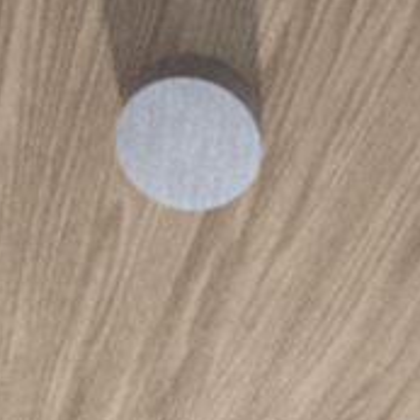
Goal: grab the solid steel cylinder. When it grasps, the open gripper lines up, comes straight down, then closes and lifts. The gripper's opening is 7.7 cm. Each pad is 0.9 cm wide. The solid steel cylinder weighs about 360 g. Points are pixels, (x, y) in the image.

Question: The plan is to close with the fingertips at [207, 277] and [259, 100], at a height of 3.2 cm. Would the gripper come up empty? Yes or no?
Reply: Yes
